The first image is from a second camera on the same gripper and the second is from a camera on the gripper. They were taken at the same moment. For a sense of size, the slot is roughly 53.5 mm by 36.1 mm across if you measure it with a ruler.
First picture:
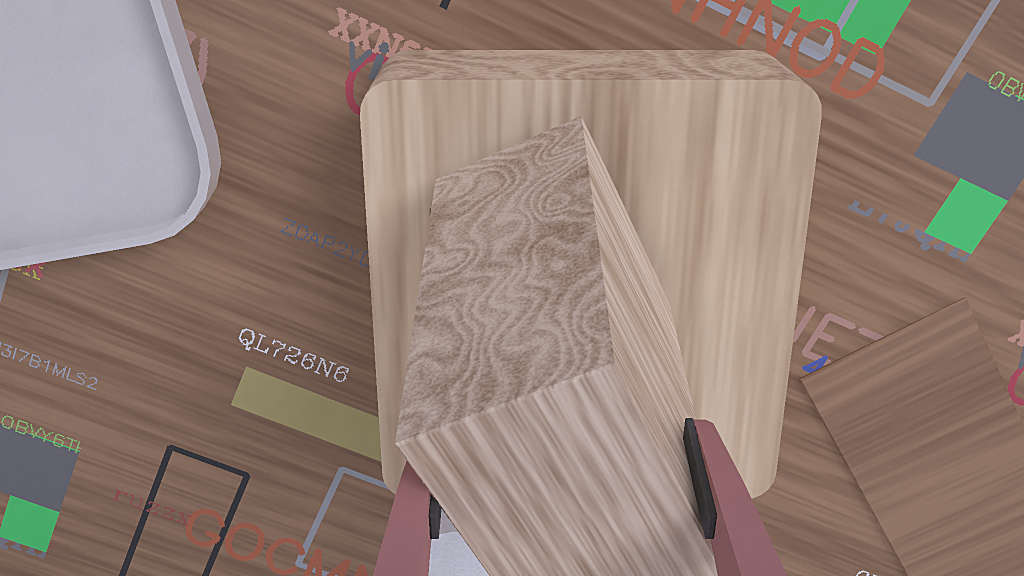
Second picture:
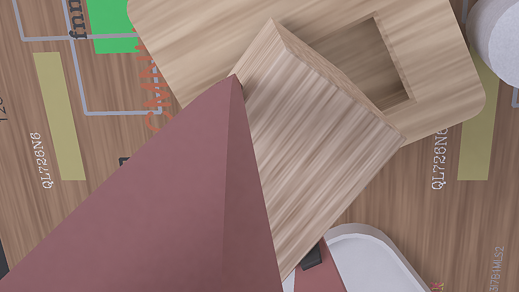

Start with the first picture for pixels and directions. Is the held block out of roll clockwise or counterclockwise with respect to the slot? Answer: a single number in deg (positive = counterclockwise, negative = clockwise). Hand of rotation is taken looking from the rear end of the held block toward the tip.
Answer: +25.5

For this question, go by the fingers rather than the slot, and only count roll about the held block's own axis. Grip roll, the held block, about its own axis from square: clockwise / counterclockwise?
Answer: counterclockwise

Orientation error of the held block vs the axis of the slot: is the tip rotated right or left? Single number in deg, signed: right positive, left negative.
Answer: +0.8

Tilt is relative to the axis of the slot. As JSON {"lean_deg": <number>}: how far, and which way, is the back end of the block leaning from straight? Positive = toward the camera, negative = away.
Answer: {"lean_deg": -8.9}

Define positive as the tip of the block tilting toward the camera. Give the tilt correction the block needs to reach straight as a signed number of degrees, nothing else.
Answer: -8.9

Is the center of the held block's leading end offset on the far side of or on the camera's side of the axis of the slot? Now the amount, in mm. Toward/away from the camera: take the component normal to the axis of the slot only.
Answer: camera's side, 22.2 mm

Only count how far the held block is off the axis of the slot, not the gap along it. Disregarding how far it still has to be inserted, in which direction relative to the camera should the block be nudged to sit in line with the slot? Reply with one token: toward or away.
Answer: away
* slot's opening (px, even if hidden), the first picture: (515, 319)
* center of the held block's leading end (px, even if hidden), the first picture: (556, 241)
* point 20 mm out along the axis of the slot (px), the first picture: (515, 357)
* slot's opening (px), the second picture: (328, 89)
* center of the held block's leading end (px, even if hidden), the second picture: (266, 98)
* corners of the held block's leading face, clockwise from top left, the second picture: (270, 18), (340, 71), (261, 171), (193, 124)
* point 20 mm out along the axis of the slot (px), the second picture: (329, 104)
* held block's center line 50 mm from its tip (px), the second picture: (270, 135)
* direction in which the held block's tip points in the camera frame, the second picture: [-0.02, -0.32, 0.95]
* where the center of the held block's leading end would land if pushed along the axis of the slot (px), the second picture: (267, 93)
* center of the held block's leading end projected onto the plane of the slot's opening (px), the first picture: (555, 231)

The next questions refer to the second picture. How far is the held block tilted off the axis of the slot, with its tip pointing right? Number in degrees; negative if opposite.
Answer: -7.3
